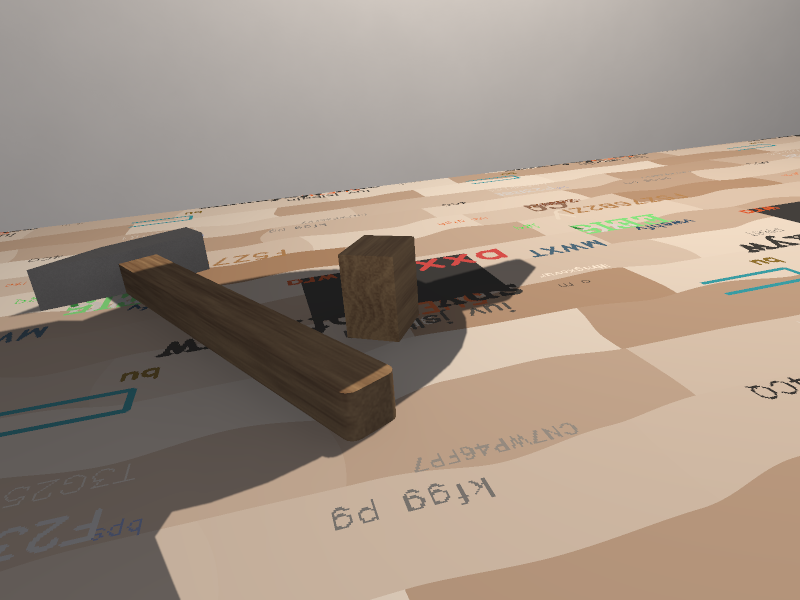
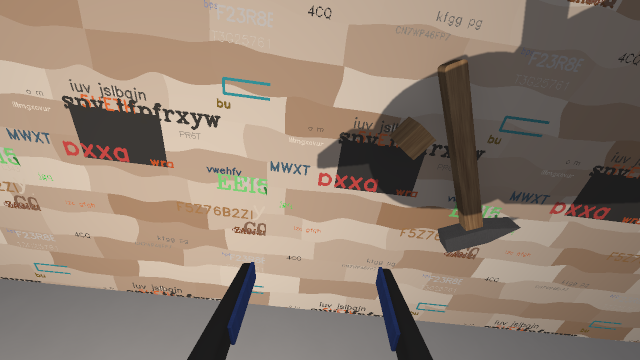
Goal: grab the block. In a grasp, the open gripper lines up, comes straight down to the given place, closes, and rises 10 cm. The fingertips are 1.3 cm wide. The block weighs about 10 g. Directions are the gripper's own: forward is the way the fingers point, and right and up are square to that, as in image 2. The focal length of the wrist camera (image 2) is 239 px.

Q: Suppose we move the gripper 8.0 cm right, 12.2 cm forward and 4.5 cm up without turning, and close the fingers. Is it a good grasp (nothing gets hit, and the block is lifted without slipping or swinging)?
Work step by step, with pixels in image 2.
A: Open fingertips: (370, 137) and (443, 140)
Their height above the table: 1.4 cm
Way in: clear.
The fingers overlap it by 1.9 cm from their tips.
Width at the pads: 3.1 cm
Once gripped, the pads press on it head-on.
Weight: about 10 g
Center of mass: (411, 137), 0.2 cm horizontally from the middle of where it's gripped
The pads can hold that.
Answer: Yes.
